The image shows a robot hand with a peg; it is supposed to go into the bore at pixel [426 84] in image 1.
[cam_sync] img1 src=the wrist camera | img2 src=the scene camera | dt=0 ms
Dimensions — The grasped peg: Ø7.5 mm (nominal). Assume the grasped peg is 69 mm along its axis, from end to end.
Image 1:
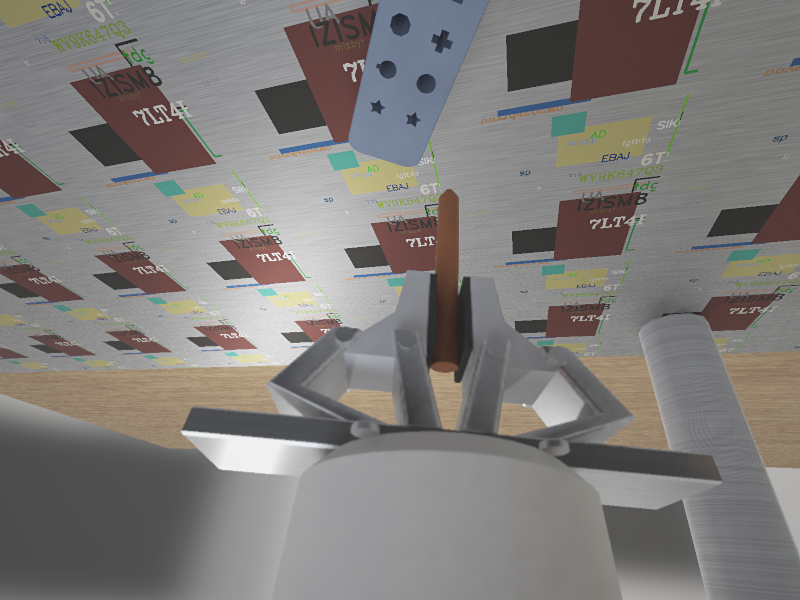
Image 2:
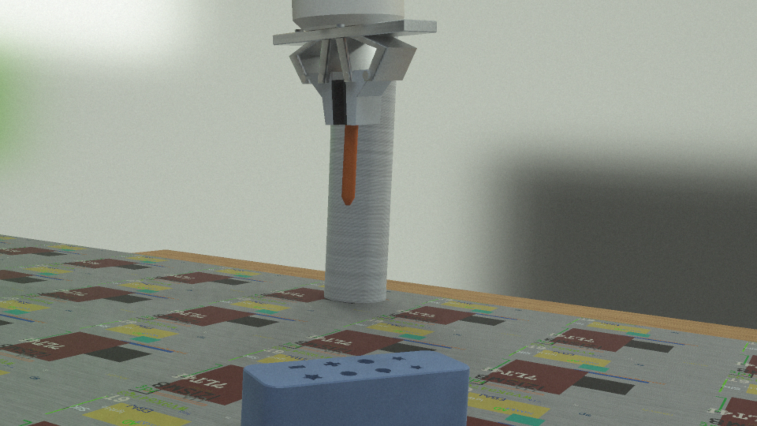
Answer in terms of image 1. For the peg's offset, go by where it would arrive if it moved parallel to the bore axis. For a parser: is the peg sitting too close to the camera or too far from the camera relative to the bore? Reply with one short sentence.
It is too close to the camera.
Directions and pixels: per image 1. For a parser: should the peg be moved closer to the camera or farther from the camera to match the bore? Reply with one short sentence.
It should be moved farther from the camera.
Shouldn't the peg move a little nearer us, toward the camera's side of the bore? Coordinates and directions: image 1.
No
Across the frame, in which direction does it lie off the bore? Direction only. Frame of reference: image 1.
right
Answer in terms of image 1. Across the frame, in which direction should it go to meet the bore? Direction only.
left
